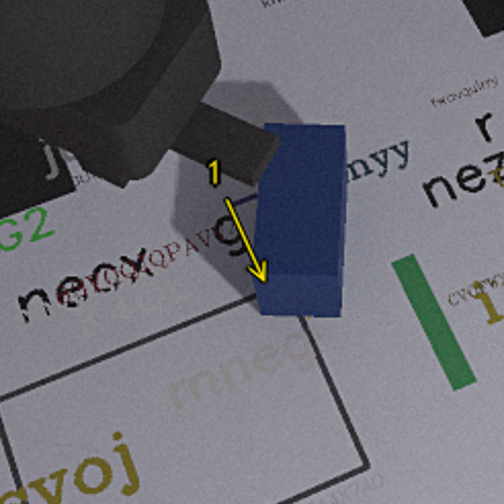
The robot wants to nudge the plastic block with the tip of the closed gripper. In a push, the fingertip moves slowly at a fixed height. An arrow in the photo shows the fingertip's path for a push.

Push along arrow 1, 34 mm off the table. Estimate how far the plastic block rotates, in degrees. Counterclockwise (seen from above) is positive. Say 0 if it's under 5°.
17
